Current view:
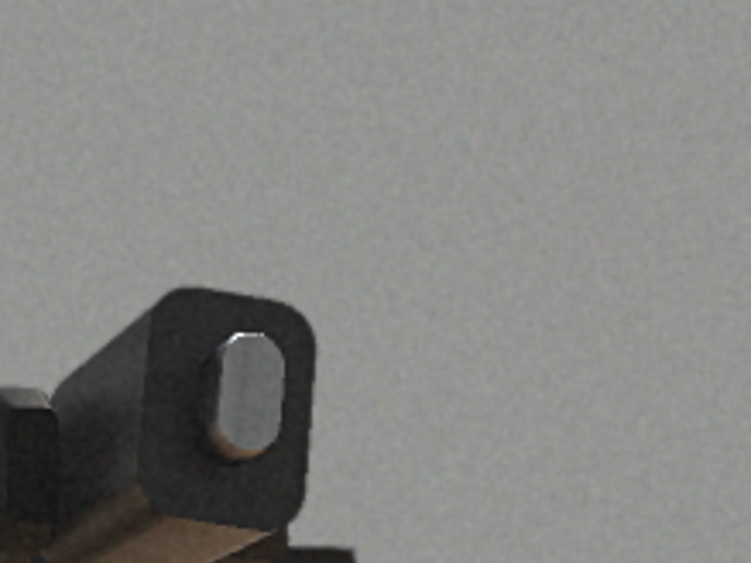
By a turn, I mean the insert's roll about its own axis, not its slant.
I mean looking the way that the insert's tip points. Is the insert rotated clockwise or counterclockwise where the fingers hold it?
counterclockwise
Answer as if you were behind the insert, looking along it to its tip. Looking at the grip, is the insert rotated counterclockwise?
yes
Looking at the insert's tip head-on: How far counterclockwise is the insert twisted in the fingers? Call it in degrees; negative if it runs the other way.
-7
